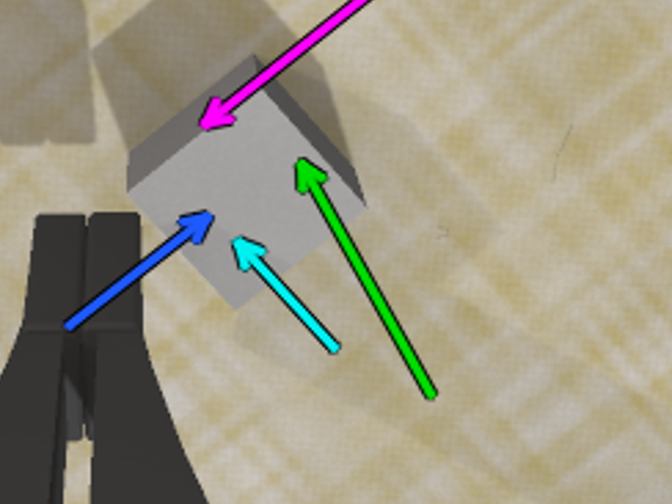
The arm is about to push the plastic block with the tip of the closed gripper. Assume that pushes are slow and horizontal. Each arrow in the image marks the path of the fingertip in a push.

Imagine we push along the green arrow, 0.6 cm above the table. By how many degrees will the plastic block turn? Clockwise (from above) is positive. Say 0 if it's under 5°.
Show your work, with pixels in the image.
The push goes from (431, 394) to (301, 164).
In the image, it goes mostly up.
The center of mass is at (244, 180). Projected to the push's height, it's at (243, 176).
The push's line passes right of the center of mass.
Pushing up, right of the center of mass, turns it counterclockwise.
Answer: -48
